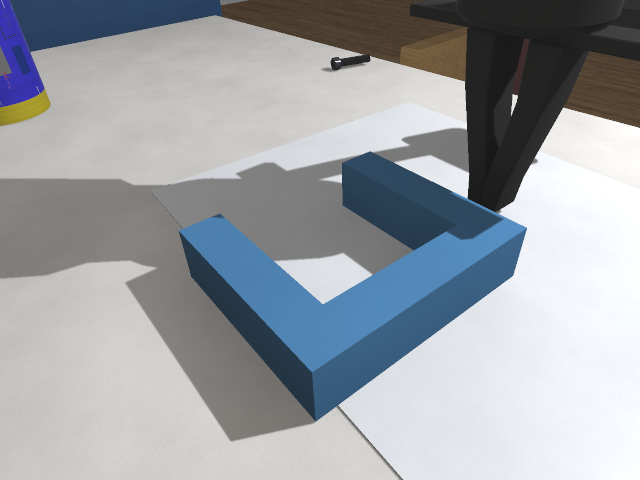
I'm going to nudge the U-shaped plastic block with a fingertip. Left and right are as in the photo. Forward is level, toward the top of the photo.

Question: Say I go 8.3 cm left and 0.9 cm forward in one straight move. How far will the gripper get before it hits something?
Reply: About 3.7 cm
